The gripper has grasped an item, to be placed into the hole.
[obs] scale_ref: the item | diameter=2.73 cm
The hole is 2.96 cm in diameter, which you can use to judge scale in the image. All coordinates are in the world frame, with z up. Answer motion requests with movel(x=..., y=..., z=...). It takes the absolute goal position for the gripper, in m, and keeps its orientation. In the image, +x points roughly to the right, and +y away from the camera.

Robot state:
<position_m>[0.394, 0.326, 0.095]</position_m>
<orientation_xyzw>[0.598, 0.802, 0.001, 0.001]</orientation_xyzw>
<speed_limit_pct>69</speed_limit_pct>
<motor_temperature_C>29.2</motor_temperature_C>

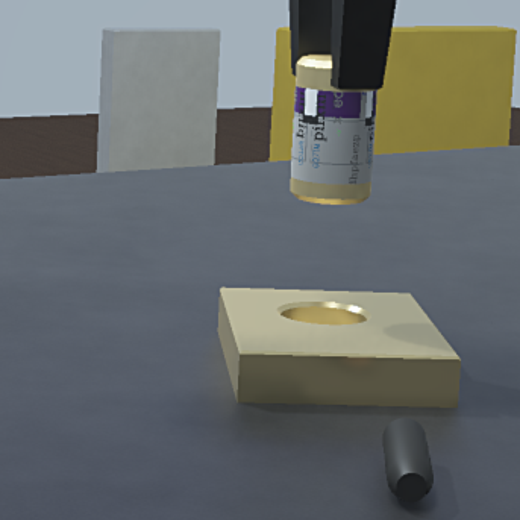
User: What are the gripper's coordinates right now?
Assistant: [0.394, 0.326, 0.095]

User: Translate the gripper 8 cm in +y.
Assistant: movel(x=0.394, y=0.406, z=0.095)
